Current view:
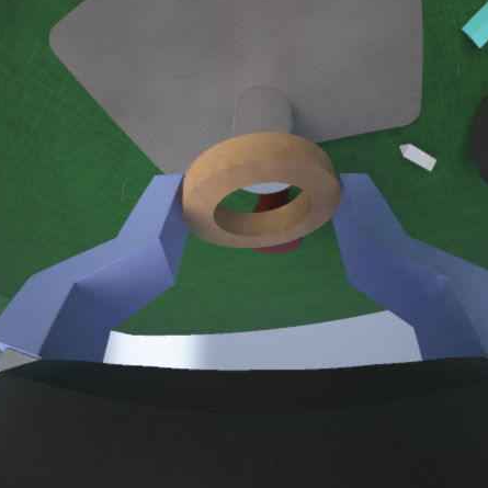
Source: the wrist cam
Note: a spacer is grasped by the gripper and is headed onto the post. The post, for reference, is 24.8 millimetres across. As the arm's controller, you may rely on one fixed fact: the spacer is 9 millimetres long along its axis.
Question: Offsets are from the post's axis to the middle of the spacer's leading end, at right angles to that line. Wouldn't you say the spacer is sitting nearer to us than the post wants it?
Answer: Yes
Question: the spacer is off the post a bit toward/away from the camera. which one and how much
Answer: toward, 7.7 mm
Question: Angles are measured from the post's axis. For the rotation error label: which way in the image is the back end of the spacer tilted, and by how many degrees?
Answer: Right, 7°
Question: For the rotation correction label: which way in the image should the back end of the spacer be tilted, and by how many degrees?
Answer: Left, 7°
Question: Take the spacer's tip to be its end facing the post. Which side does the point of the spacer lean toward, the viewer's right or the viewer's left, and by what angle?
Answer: The viewer's left, 7°
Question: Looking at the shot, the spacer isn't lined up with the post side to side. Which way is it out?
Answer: Left
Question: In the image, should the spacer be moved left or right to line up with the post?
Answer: Right
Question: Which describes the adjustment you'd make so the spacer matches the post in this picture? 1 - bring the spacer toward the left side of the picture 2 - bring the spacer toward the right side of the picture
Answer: 2
